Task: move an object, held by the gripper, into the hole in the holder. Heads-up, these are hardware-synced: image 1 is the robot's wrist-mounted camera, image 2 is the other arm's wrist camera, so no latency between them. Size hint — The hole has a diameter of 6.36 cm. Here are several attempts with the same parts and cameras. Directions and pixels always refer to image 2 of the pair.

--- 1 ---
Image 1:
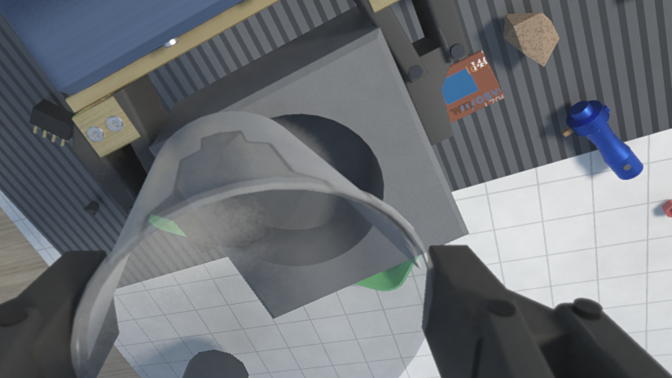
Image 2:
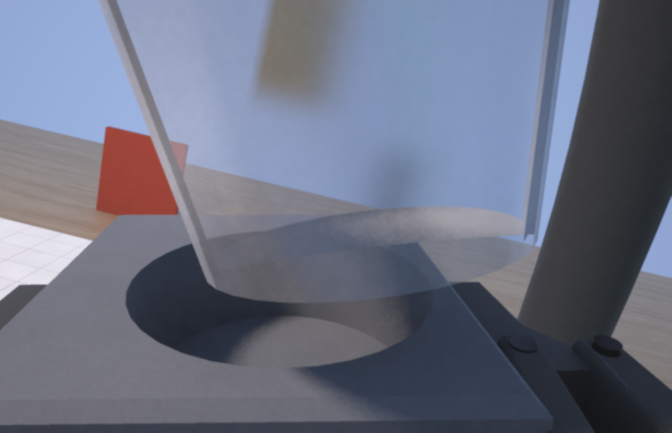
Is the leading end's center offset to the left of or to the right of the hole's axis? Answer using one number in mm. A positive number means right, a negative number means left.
14.8

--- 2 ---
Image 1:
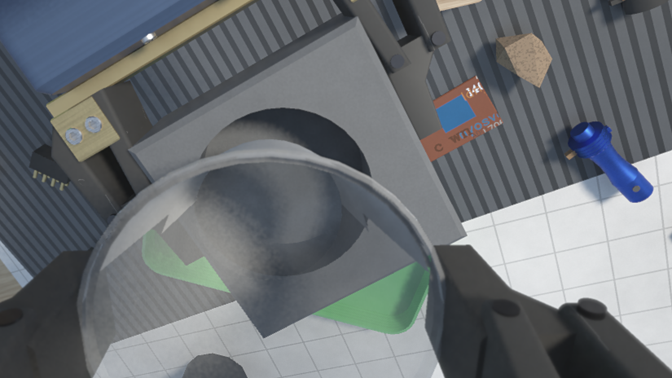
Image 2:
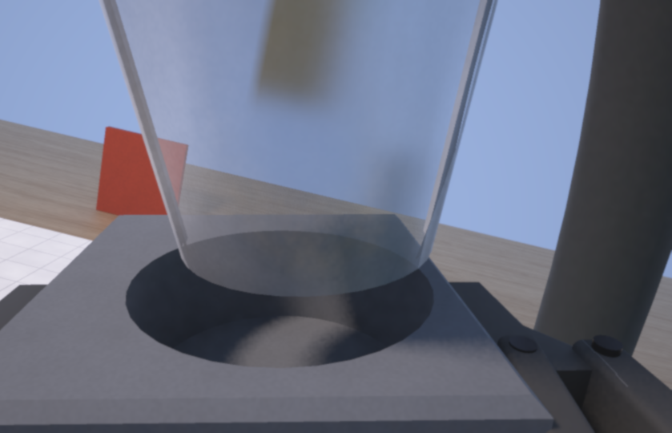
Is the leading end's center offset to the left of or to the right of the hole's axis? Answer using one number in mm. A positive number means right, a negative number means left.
5.1

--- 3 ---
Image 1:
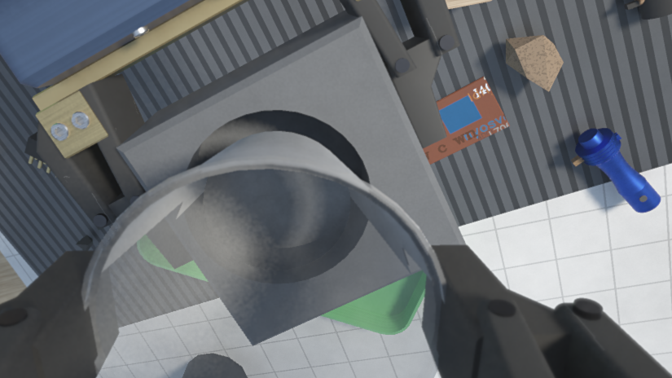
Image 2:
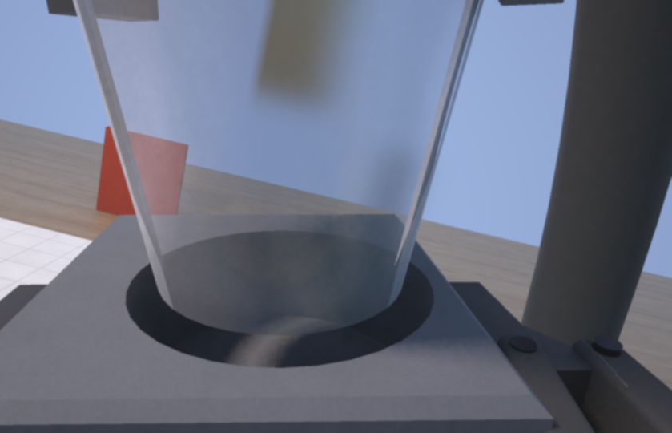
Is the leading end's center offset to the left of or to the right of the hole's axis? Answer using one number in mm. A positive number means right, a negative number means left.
0.0

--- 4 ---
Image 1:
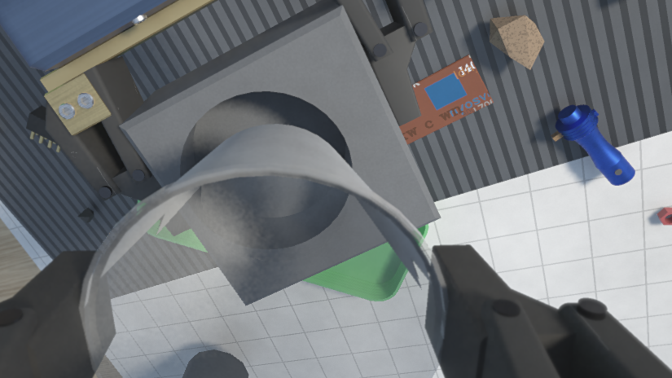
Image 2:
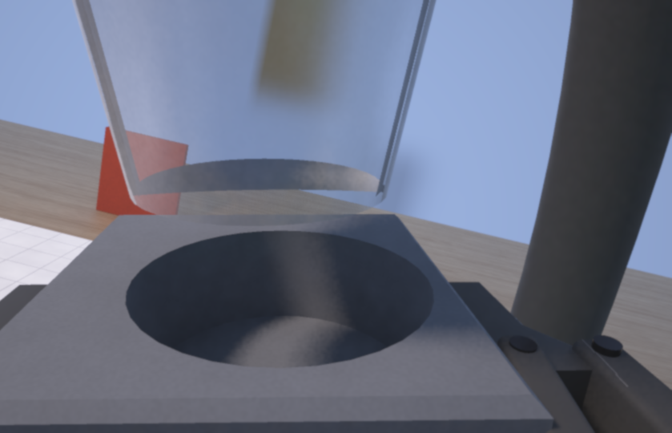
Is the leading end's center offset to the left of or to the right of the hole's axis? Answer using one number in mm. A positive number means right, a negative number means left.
-4.0
